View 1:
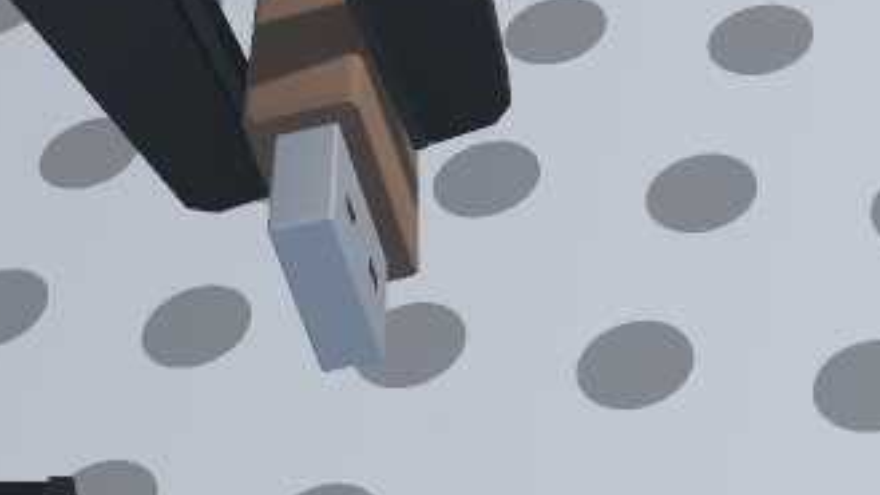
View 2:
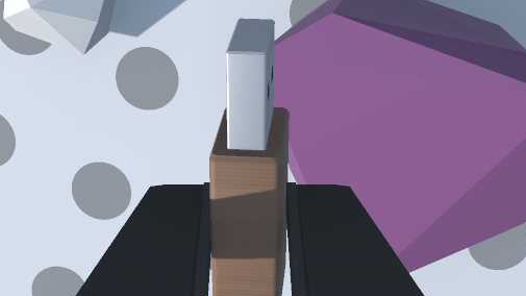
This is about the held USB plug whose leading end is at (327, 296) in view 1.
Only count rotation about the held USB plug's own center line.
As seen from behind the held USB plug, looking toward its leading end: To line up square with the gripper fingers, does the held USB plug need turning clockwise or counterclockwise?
clockwise
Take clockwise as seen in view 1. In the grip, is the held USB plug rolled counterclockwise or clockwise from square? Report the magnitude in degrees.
clockwise, 5.8 deg
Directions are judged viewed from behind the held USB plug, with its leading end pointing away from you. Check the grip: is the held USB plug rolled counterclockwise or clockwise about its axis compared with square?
counterclockwise
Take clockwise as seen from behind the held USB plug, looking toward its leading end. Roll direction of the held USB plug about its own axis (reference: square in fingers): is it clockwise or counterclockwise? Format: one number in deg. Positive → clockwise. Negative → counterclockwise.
-5.8
